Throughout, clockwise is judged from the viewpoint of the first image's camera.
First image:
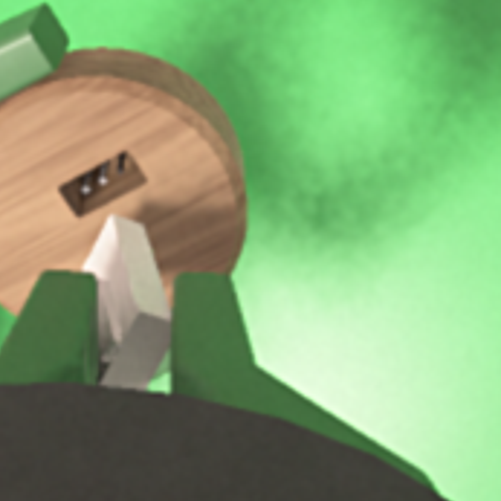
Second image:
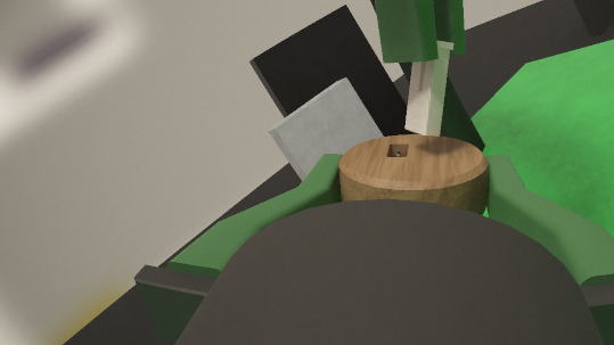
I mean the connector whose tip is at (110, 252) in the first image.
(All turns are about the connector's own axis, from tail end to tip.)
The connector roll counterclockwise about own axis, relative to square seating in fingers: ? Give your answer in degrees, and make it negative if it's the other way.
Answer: -26

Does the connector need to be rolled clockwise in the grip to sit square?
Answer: No
